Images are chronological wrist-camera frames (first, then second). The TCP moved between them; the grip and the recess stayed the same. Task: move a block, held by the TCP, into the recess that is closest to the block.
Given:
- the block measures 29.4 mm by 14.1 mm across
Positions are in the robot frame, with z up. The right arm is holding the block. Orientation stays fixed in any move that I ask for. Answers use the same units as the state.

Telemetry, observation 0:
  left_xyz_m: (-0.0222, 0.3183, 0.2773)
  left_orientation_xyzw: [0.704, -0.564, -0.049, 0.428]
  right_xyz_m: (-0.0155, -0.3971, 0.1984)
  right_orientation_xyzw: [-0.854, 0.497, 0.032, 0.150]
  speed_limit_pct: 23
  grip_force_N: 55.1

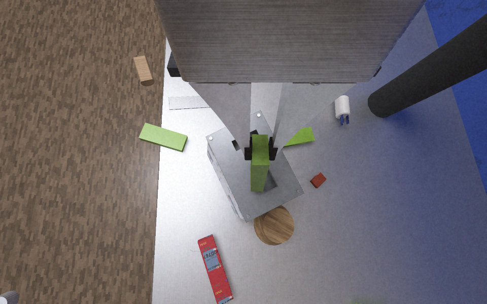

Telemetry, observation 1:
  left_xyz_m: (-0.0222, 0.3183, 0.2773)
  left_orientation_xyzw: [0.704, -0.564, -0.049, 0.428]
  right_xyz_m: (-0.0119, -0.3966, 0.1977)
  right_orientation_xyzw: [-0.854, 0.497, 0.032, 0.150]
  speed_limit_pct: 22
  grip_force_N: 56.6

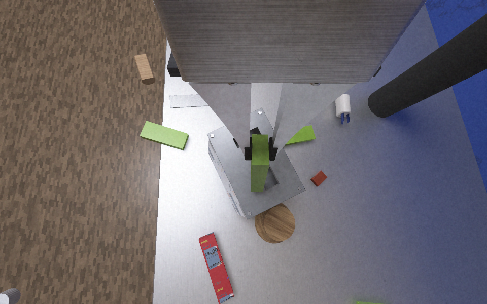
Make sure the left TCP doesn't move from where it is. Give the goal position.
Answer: (-0.0222, 0.3183, 0.2773)

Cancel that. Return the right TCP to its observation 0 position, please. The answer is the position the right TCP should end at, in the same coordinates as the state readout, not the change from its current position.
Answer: (-0.0155, -0.3971, 0.1984)
